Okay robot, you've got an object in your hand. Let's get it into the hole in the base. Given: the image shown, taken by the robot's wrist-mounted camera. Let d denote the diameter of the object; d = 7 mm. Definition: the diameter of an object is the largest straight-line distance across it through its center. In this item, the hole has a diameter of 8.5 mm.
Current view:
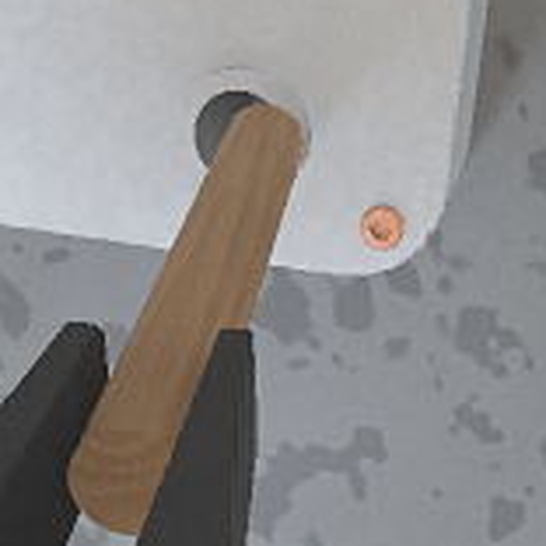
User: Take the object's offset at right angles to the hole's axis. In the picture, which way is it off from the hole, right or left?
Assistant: right

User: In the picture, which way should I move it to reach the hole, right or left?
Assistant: left

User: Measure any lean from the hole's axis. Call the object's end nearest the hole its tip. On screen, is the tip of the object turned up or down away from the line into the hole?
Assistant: up

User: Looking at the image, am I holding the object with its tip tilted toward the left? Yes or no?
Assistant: Yes

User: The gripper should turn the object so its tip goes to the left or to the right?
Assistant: So the tip goes to the right.

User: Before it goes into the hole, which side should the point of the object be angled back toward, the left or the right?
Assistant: It should be angled back toward the right.
